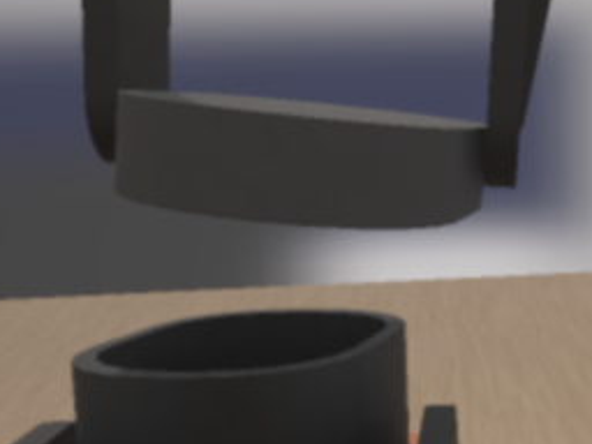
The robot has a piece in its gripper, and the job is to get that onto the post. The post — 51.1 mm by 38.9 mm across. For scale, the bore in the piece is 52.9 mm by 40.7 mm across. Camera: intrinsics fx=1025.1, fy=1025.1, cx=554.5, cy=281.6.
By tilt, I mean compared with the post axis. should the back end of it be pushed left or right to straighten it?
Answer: left

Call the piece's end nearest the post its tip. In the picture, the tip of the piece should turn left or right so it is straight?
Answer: right

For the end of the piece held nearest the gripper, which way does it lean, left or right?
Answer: right

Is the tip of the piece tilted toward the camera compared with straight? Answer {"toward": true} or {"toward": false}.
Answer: {"toward": false}

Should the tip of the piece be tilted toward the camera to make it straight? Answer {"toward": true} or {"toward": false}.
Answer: {"toward": true}

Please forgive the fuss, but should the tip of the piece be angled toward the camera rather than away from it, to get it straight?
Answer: Yes

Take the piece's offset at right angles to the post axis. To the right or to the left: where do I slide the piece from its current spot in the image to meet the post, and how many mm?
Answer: To the left, 9.3 mm

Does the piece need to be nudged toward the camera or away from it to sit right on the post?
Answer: Away from it

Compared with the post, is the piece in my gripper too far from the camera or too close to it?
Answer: It's too close to the camera.
